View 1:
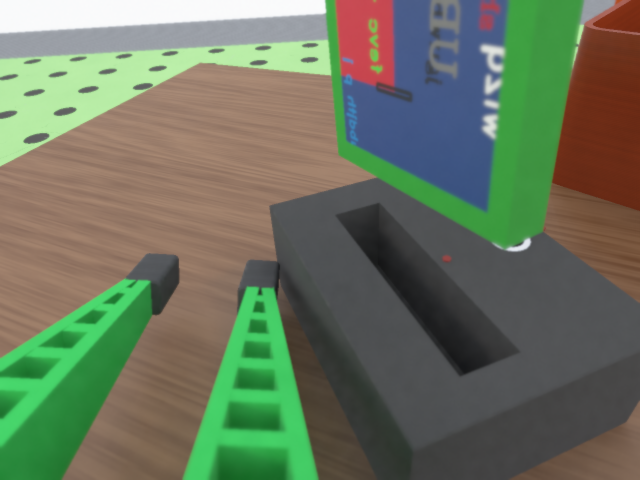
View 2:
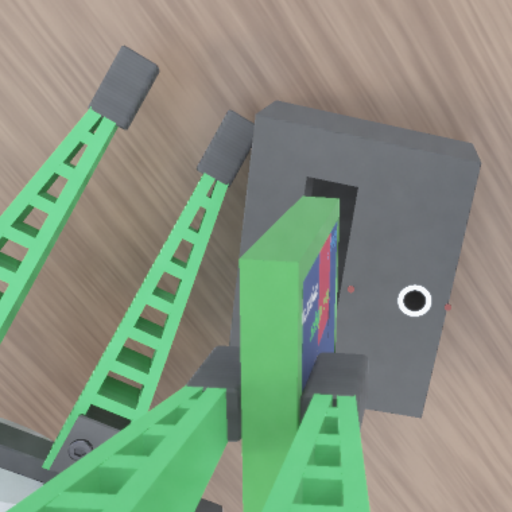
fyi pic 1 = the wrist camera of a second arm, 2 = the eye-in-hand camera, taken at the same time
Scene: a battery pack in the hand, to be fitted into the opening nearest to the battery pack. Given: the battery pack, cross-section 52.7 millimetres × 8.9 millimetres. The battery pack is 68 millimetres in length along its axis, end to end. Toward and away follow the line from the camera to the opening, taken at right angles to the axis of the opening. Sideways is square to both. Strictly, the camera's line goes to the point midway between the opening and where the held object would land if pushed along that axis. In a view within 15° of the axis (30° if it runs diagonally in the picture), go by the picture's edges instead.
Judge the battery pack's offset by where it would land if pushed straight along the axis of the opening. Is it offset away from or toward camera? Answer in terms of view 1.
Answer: Away

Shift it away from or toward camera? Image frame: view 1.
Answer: Toward

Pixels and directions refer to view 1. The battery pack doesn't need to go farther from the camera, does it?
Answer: No, it doesn't.

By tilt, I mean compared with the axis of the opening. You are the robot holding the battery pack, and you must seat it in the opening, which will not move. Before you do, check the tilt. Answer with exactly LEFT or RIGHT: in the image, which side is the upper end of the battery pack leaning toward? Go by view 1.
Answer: LEFT

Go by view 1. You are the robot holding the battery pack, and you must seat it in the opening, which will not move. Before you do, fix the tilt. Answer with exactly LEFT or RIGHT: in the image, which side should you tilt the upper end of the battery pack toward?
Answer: RIGHT

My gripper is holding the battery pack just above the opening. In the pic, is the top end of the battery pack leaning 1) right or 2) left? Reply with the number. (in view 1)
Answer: 2

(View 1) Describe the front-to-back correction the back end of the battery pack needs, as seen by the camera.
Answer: Leaning toward the camera

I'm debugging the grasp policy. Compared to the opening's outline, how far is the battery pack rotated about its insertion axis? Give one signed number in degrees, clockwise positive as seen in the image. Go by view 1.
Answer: -8°

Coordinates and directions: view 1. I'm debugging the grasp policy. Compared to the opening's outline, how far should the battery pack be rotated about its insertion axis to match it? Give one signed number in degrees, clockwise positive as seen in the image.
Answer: 8°

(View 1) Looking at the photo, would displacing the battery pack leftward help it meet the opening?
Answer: Yes

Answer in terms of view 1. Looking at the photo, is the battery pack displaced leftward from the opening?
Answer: No
